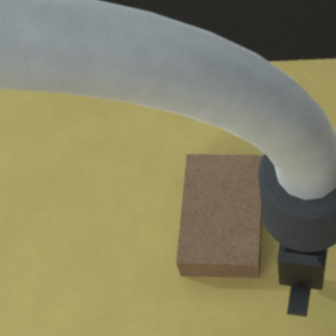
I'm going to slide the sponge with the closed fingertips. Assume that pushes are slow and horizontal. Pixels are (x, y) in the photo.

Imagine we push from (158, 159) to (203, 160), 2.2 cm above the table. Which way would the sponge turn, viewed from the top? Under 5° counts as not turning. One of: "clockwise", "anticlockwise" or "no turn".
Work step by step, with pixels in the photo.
In the photo, it goes mostly right.
The center of mass is at (222, 214).
The push's line passes above the center of mass.
Pushing right, above the center of mass, turns it clockwise.
Answer: clockwise
